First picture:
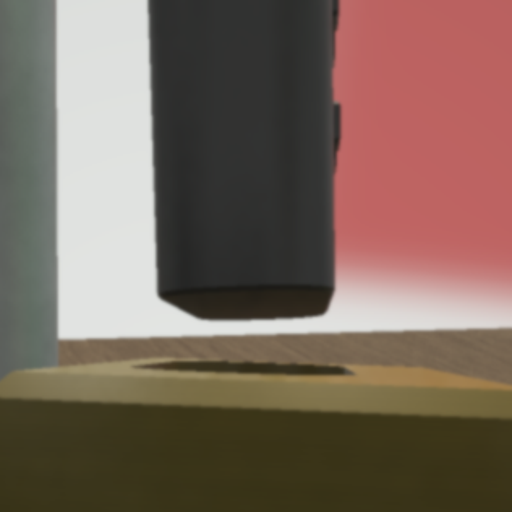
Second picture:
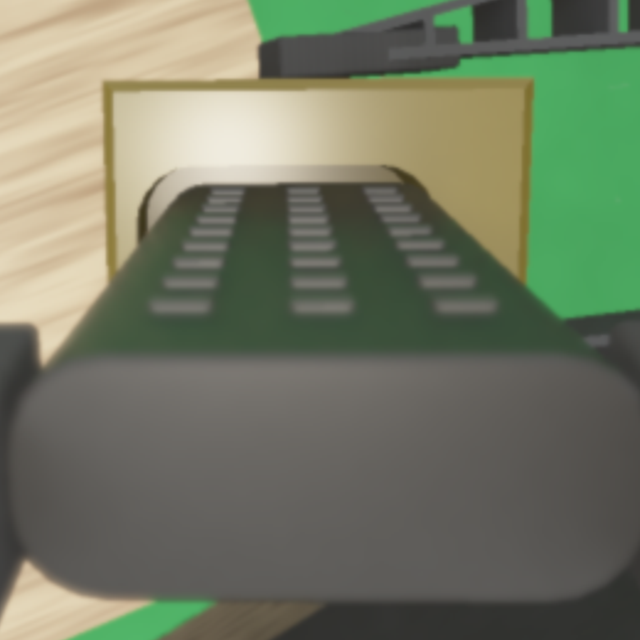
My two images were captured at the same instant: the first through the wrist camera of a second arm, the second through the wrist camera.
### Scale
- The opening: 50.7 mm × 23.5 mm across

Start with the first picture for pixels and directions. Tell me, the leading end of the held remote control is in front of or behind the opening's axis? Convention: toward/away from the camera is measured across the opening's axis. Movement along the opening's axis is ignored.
In front
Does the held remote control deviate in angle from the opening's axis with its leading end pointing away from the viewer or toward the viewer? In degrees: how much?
Toward, 2 degrees
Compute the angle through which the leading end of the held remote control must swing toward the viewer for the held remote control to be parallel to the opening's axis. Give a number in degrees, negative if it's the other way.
-2
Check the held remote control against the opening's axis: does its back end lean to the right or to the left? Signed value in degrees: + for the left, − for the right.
3
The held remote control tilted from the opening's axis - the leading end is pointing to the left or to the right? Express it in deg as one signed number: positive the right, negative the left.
3
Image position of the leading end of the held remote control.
(254, 308)
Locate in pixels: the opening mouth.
(251, 366)
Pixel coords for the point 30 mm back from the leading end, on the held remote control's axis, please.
(248, 41)
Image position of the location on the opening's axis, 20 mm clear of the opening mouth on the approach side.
(258, 195)
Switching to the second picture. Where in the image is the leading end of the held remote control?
(301, 237)
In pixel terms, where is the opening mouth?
(286, 236)
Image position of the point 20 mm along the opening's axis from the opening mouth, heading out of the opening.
(291, 244)
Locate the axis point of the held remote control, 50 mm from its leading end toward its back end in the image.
(307, 288)
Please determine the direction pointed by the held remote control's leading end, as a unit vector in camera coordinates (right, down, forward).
[0.04, -0.26, 0.97]
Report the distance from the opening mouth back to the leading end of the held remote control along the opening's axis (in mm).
6.8 mm
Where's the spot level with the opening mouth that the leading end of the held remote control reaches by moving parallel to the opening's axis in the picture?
(299, 235)
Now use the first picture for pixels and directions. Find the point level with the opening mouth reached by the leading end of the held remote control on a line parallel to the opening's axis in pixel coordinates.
(251, 367)
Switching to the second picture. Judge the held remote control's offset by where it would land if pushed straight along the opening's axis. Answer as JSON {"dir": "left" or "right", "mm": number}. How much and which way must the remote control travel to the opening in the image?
{"dir": "left", "mm": 2.2}
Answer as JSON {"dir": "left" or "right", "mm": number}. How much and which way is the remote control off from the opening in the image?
{"dir": "right", "mm": 2.2}
